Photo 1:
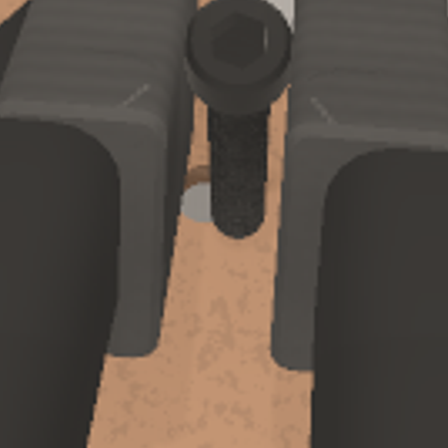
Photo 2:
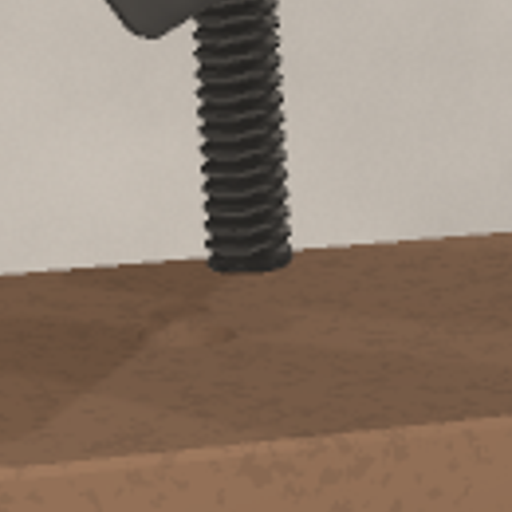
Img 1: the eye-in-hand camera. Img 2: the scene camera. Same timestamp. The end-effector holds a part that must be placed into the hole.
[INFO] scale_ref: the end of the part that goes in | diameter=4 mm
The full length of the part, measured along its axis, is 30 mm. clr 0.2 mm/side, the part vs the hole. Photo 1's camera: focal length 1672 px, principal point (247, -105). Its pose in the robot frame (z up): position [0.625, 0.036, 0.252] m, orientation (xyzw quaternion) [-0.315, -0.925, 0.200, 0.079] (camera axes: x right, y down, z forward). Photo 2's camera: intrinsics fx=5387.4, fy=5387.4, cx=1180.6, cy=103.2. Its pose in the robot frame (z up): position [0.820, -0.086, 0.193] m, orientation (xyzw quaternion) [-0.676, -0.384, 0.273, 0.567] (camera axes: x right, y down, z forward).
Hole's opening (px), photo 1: (204, 193)
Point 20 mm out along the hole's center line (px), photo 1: (203, 111)
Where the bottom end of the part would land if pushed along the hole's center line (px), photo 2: (247, 324)
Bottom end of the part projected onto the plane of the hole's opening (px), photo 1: (237, 222)

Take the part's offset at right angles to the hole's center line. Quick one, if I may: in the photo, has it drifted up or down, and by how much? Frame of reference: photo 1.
Down, 2.2 mm
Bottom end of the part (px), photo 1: (238, 213)
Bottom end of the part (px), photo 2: (249, 264)
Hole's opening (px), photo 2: (187, 334)

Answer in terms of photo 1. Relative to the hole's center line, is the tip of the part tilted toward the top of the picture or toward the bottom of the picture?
Down

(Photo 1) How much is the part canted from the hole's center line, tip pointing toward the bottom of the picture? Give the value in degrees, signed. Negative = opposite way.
5
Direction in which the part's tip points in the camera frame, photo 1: [-0.01, 0.49, 0.87]
